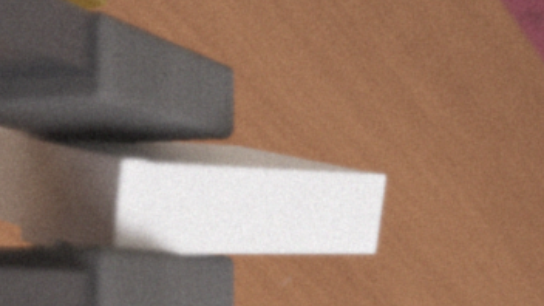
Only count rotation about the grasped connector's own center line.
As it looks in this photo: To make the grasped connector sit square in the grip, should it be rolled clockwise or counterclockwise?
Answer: counterclockwise
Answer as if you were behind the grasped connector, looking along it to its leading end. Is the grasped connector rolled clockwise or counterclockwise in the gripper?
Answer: clockwise
